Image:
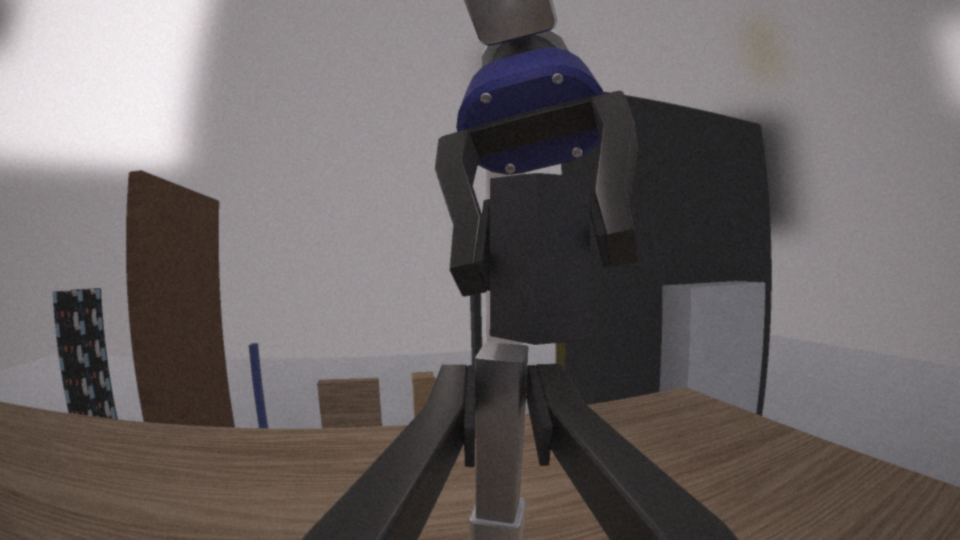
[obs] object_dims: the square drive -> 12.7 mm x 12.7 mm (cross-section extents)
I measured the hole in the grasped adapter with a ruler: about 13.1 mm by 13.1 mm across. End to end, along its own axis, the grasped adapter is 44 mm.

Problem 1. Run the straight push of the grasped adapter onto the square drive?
Not yet. Swing the grasped adapter's back end 7 deg nearer to the camera, pivoting on its leading end. Move the grasped adapter 0.0105 m to the left and 0.0095 m nearer to the camera. Then slide it straight on.
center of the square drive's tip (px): [502, 351]
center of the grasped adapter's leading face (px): [540, 332]
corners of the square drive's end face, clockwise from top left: [485, 341], [528, 345], [522, 362], [474, 358]
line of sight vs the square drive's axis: 68 deg
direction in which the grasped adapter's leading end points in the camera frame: [0.00, 1.00, 0.07]
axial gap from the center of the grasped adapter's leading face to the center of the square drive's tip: 0.0026 m
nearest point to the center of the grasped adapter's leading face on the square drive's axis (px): [503, 343]
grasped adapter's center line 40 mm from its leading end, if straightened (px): [545, 194]
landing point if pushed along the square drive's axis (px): [540, 340]
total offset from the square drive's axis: 0.0142 m
